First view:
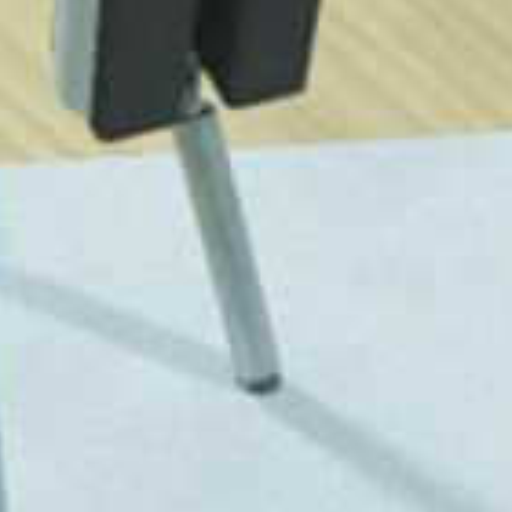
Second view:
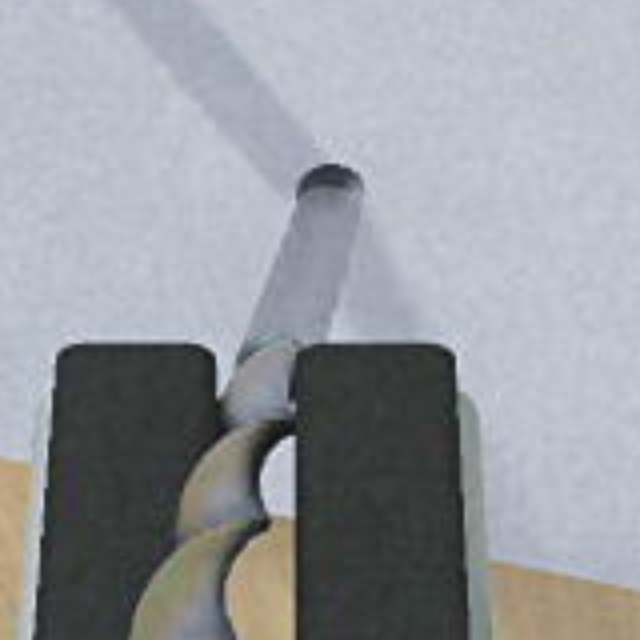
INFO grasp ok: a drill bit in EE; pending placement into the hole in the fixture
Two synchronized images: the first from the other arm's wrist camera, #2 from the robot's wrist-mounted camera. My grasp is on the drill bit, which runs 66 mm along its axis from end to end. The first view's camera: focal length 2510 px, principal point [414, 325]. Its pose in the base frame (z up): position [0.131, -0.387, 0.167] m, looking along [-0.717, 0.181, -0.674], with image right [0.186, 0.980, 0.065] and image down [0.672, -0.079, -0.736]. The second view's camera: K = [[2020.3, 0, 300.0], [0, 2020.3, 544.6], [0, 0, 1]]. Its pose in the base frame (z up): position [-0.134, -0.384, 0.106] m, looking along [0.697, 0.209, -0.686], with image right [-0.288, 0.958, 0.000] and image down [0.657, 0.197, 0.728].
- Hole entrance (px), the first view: [258, 378]
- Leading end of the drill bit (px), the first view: [260, 371]
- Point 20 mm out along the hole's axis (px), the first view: [263, 228]
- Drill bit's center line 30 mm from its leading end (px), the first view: [189, 102]
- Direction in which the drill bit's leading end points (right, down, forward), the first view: [0.20, 0.87, 0.46]
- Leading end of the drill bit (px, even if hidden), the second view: [327, 216]
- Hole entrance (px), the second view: [331, 193]
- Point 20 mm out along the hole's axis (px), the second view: [334, 383]
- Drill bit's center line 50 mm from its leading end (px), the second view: [219, 531]
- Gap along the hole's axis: 0.0017 m
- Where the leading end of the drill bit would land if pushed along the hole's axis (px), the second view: [327, 201]
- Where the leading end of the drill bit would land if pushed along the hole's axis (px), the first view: [259, 384]

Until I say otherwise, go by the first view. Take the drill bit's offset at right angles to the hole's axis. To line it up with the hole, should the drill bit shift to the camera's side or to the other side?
the other side

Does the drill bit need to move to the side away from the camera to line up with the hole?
Yes

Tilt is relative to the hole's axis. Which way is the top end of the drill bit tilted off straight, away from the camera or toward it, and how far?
Away from the camera, 15 degrees

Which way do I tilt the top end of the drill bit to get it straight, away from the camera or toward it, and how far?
Toward the camera, 15 degrees

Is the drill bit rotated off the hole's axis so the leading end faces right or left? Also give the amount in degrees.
Right, 15 degrees

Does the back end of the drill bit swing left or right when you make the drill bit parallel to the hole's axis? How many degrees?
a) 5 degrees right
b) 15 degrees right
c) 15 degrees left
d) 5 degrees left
b

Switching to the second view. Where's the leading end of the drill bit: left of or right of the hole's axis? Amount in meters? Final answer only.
Left, 0.0003 m
